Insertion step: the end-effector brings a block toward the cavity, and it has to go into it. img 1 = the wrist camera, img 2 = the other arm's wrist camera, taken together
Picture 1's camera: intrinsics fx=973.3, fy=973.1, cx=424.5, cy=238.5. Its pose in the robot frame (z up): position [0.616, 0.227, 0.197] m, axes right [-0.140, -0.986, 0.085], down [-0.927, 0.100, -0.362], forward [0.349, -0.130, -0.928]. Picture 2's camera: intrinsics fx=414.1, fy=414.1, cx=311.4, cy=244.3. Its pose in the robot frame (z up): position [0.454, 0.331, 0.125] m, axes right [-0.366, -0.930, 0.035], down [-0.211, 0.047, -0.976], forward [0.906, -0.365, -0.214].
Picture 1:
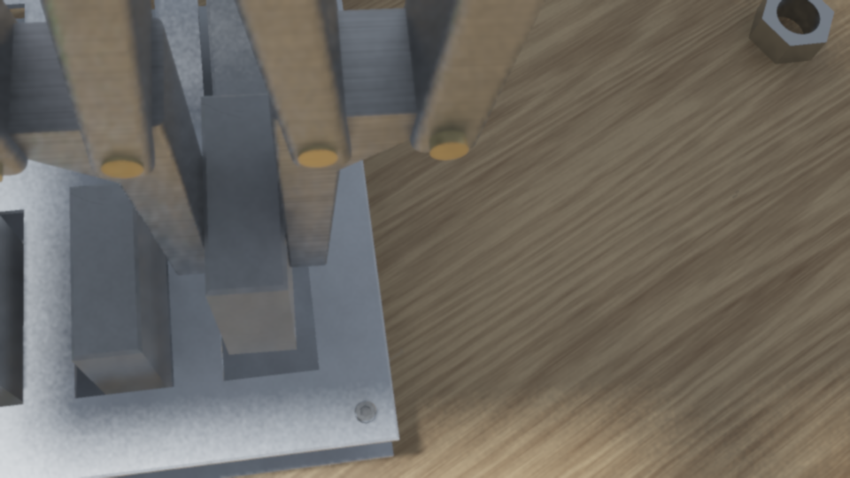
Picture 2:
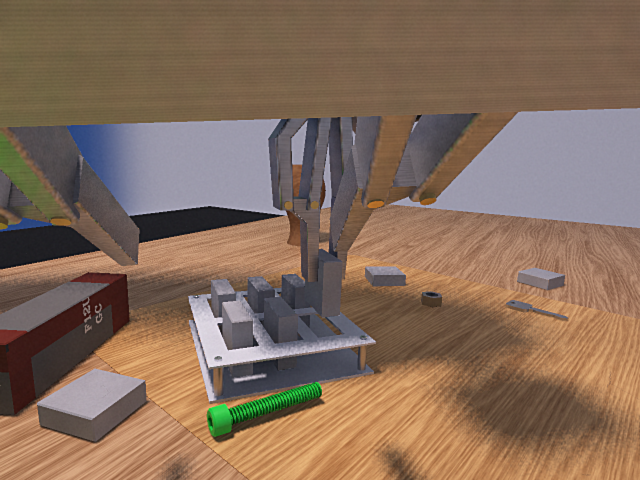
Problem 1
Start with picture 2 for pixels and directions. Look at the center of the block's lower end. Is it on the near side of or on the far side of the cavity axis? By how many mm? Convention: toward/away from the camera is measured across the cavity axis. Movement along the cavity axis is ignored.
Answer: near side, 1.5 mm
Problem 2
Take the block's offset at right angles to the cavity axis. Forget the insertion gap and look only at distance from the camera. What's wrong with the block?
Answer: Too close to the camera.
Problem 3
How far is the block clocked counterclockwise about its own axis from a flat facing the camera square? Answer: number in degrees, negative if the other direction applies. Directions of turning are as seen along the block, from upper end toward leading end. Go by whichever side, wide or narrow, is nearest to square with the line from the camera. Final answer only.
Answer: 21
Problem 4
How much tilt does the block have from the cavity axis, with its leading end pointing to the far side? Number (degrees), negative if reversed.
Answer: 0
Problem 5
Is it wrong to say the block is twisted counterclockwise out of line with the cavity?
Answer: Yes
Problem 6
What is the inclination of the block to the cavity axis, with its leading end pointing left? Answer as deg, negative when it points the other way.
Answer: 0
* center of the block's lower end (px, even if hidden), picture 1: [259, 266]
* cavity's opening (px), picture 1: [263, 278]
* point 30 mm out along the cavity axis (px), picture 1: [250, 217]
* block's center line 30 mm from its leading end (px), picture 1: [244, 198]
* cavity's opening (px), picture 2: [319, 323]
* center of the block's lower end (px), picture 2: [321, 307]
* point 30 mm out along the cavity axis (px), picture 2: [321, 277]
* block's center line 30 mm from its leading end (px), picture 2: [323, 260]
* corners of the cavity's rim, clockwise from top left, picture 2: [296, 314], [320, 311], [345, 334], [318, 337]
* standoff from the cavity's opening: 11.3 mm
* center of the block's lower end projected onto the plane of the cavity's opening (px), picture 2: [320, 324]
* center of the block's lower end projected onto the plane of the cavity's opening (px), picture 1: [263, 286]
